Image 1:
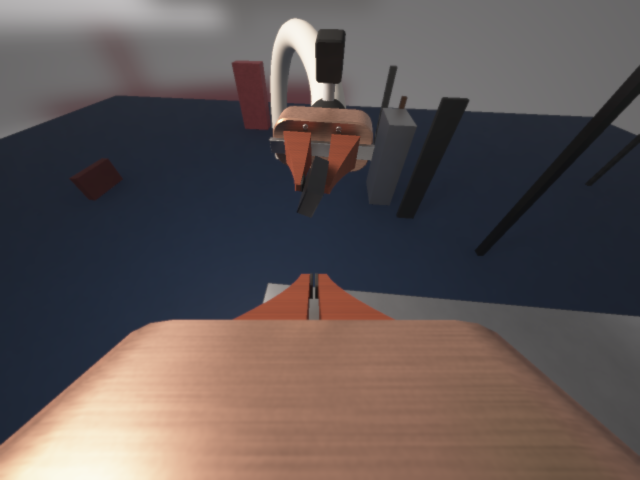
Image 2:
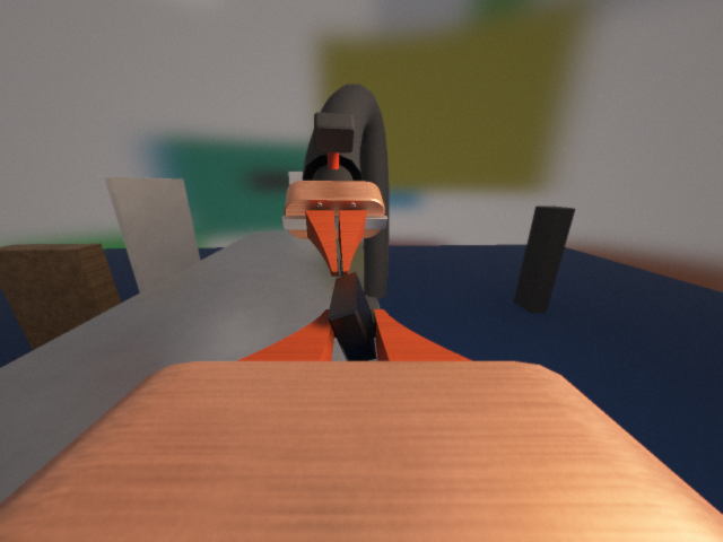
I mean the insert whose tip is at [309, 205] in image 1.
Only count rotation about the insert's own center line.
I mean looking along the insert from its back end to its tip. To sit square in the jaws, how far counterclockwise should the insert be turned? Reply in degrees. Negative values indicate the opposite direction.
-20
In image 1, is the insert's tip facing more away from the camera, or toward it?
Toward
